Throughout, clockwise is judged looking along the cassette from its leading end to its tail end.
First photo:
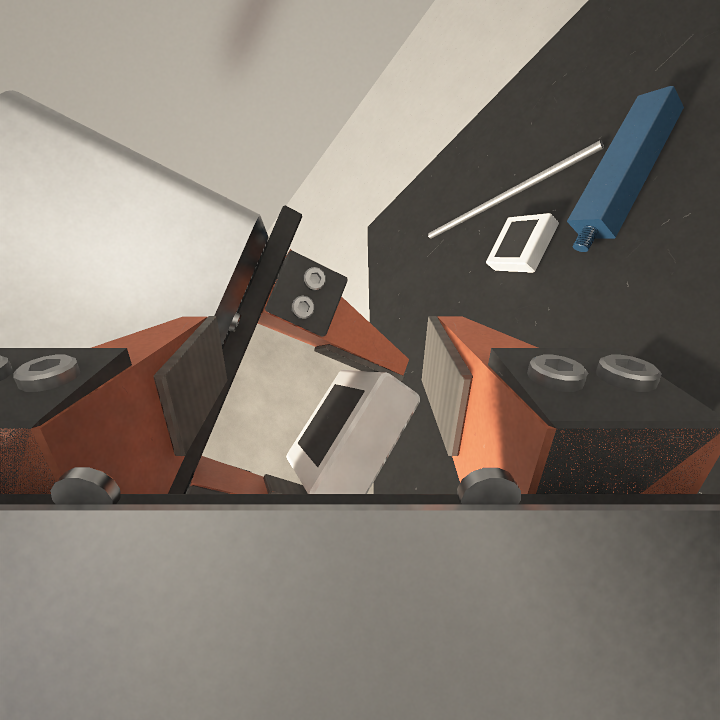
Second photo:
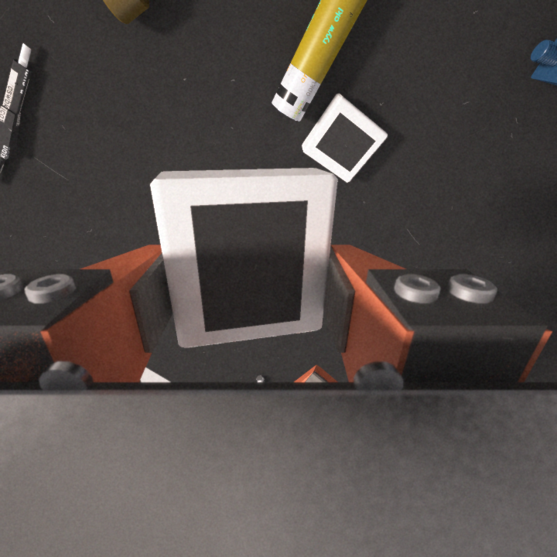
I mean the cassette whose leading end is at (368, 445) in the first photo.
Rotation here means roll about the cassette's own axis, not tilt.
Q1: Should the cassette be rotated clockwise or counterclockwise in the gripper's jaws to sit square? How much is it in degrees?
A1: Counterclockwise, 12 degrees

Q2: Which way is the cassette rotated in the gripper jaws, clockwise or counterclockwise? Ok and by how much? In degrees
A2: Clockwise, 12 degrees
